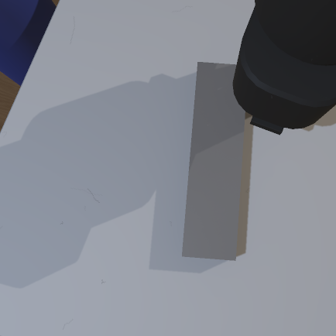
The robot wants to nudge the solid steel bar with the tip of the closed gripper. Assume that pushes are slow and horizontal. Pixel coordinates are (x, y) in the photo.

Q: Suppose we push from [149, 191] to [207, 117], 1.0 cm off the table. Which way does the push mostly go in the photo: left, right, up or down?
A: up

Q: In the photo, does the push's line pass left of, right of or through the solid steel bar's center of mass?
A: Left of it

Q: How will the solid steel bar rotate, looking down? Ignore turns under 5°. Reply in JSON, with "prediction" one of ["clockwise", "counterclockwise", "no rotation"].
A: {"prediction": "clockwise"}
